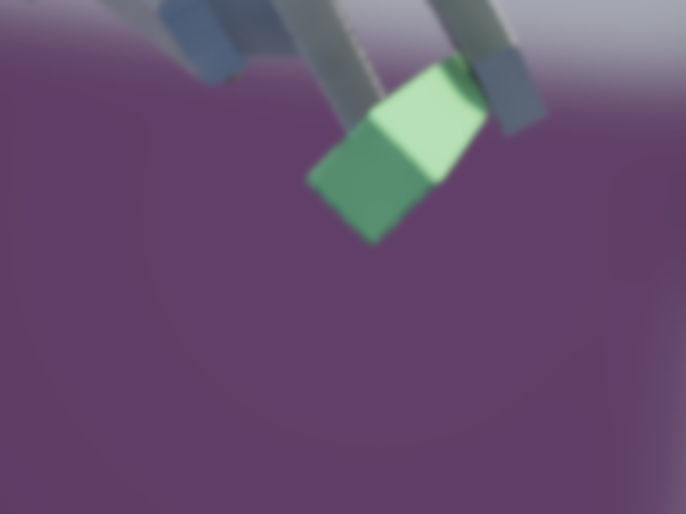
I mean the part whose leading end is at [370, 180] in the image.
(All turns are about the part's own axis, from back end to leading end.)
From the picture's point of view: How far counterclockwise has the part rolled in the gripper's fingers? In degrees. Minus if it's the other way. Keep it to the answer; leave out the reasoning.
17

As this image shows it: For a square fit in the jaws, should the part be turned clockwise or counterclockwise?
clockwise

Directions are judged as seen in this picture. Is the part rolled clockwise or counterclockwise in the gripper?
counterclockwise

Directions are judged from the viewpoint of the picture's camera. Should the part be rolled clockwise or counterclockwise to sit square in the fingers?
clockwise
